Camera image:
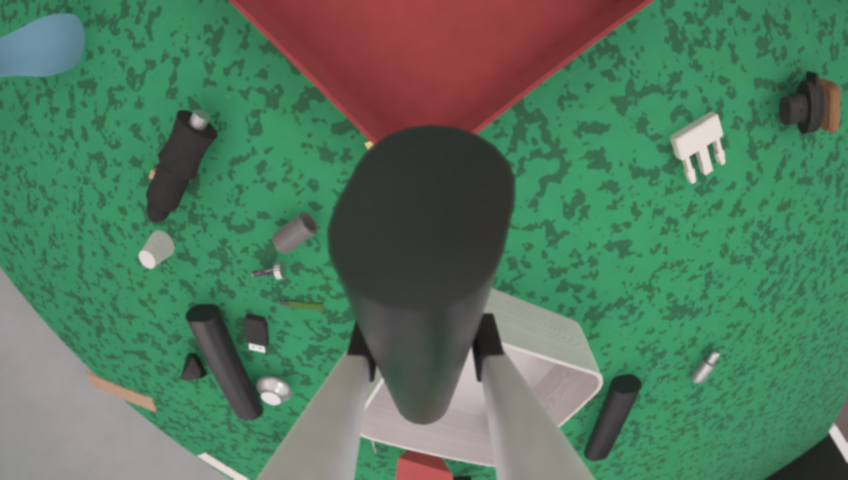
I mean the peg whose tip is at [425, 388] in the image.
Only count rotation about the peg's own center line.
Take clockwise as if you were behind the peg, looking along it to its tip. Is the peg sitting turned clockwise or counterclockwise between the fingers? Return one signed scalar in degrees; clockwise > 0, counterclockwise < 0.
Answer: 17
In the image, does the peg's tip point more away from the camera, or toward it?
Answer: Away
